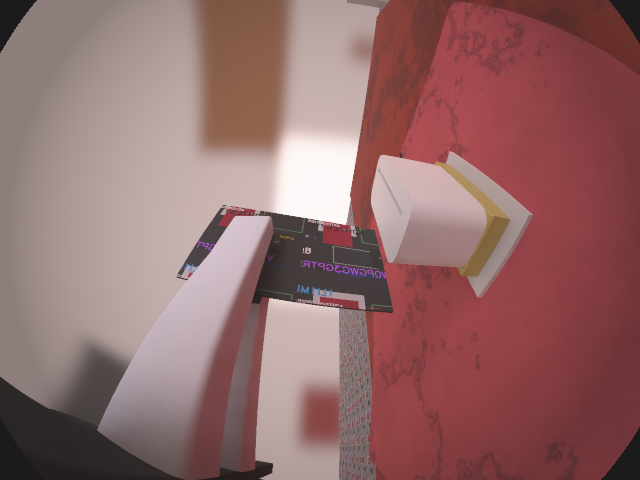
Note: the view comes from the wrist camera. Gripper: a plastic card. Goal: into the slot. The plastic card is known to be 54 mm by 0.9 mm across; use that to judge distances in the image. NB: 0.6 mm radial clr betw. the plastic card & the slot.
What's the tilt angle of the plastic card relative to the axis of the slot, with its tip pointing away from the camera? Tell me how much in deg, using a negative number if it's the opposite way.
3

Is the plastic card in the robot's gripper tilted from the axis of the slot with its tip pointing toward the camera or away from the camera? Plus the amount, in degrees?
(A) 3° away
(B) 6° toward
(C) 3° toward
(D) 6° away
A

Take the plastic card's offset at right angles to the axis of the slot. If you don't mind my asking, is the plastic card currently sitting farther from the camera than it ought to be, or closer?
closer

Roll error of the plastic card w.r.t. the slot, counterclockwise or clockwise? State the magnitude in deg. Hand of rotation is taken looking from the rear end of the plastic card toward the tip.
clockwise, 1°

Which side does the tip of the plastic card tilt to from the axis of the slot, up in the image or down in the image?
down

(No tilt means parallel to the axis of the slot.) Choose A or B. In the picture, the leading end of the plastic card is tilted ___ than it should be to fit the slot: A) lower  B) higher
A
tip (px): [382, 264]
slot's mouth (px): [388, 187]
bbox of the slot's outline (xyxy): [378, 167, 402, 216]
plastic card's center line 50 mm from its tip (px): [275, 248]
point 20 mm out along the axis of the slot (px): [350, 182]
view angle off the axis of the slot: 73°
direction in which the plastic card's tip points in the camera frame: [0.98, 0.16, 0.09]
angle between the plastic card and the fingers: 90°
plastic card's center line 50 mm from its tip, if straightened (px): [275, 255]
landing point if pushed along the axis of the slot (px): [387, 264]
